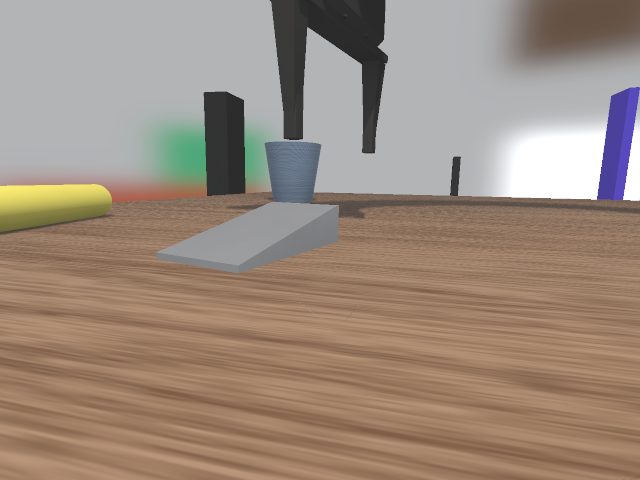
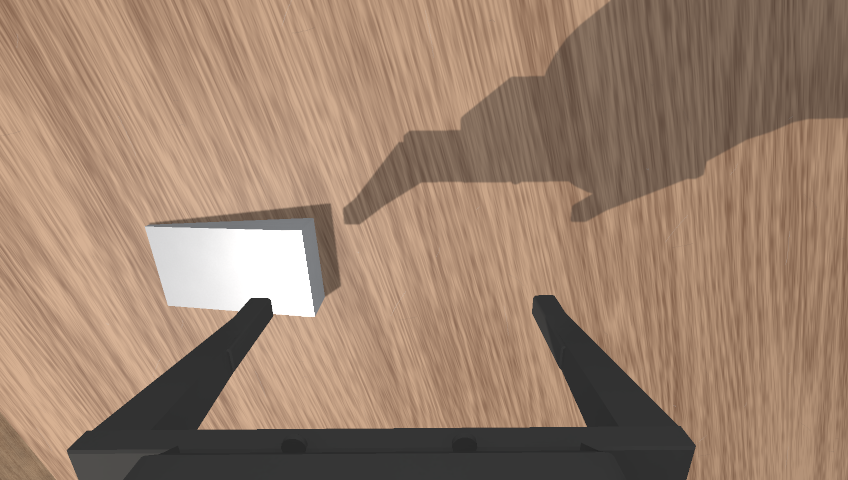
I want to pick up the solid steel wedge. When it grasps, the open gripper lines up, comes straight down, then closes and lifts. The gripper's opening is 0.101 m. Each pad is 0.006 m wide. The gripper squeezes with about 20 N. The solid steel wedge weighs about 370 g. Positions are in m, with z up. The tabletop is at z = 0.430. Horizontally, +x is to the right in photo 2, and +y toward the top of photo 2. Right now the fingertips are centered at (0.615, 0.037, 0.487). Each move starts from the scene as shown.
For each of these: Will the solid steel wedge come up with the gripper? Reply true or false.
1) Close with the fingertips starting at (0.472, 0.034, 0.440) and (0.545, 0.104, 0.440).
false
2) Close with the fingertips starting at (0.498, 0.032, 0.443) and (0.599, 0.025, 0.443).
false
